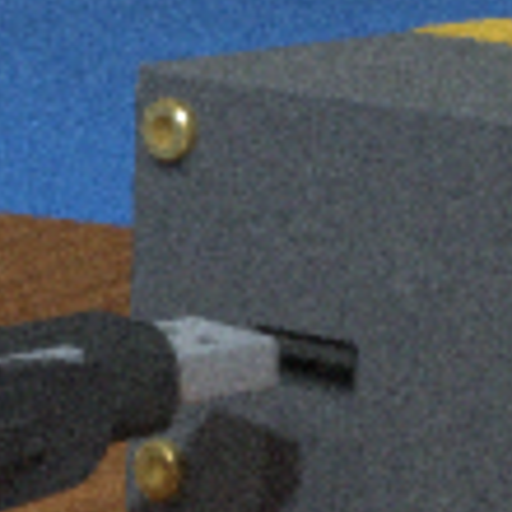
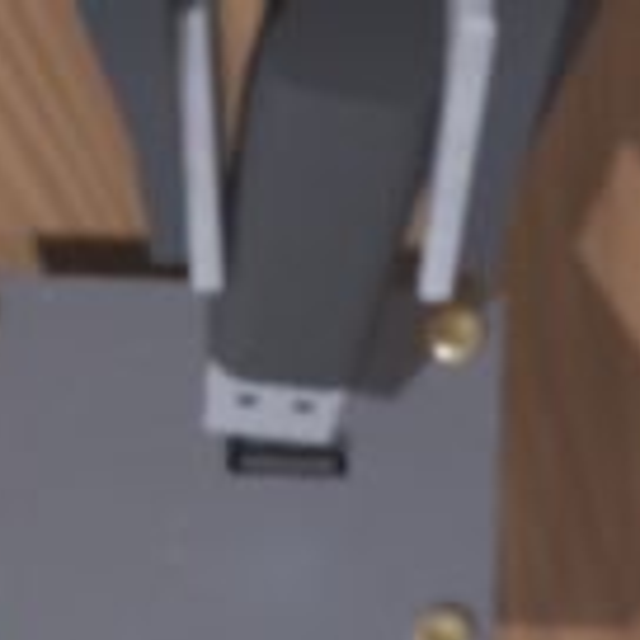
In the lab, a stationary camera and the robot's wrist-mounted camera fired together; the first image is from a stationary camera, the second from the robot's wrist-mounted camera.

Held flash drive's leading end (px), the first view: (234, 351)
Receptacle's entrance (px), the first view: (303, 361)
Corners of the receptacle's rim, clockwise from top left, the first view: (252, 323), (357, 343), (355, 399), (250, 378)
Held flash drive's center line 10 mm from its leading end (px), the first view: (148, 367)
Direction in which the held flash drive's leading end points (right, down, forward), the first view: [0.81, -0.14, 0.57]
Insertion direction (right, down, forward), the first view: [0.72, -0.12, 0.68]
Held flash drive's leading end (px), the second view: (268, 415)
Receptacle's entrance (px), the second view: (287, 451)
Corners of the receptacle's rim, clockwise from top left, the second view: (227, 425), (350, 430), (348, 478), (225, 473)
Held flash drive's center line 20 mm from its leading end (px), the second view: (300, 279)
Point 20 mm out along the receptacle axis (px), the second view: (288, 339)
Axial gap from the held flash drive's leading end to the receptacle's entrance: 11.7 mm
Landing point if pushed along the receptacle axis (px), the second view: (268, 476)
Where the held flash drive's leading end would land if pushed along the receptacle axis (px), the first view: (319, 335)
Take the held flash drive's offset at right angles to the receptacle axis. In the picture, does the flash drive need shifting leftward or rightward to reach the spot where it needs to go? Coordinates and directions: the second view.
It needs shifting rightward.
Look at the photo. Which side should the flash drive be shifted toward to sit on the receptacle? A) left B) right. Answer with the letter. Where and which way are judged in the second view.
B
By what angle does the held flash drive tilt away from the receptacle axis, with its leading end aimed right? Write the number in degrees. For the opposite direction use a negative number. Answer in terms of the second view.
-8.1
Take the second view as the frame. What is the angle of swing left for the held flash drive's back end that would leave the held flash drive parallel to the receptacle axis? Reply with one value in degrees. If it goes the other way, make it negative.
8.1
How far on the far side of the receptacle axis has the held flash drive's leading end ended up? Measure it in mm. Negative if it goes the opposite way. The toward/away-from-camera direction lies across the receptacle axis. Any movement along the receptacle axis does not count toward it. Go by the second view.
-2.6
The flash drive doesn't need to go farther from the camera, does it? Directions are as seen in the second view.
Yes, it does.
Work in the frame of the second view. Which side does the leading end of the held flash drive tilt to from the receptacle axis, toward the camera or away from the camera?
Toward
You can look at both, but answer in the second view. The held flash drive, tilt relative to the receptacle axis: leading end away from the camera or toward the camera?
Toward
